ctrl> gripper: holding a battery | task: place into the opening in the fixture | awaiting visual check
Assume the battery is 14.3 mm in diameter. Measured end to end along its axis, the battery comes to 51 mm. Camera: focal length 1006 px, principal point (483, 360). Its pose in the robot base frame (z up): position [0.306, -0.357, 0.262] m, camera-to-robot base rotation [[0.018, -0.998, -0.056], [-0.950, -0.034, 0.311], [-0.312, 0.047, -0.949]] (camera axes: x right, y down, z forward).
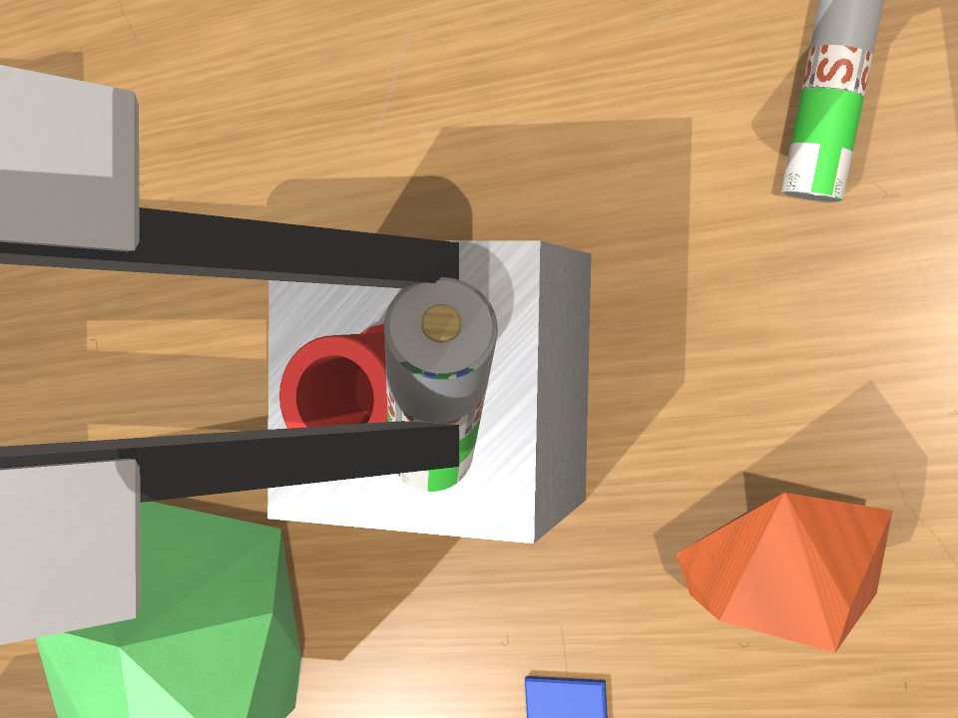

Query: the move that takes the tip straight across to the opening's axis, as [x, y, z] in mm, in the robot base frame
[6.3, 27.9, 0.0]
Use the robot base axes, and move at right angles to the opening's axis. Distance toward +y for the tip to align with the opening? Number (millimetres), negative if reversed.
28
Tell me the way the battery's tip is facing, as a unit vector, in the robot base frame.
[-0.45, 0.34, -0.83]
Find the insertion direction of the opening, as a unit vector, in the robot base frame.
[0.00, 0.00, -1.00]
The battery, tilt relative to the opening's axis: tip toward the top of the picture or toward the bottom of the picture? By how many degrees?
20 degrees down
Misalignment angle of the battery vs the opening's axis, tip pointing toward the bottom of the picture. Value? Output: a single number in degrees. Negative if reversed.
20
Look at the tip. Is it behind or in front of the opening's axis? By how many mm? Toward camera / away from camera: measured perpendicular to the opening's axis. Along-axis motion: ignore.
25 mm in front
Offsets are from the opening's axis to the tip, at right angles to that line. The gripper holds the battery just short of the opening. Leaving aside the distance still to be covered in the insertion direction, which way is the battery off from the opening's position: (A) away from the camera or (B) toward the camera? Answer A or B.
B
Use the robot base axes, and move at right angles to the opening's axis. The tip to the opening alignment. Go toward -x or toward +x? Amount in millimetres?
6 mm +x
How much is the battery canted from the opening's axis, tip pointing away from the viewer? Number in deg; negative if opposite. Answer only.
29
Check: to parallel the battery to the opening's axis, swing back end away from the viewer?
yes
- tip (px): (431, 451)
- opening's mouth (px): (334, 398)
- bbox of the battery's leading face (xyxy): [389, 412, 472, 492]
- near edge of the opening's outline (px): (372, 388)
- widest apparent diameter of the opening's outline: 86 px
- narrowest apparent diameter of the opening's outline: 77 px
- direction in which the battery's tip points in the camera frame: [-0.07, 0.40, 0.91]
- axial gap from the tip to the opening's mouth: 19 mm
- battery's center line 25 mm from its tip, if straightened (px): (370, 474)
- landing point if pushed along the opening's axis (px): (467, 438)
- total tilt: 34 degrees
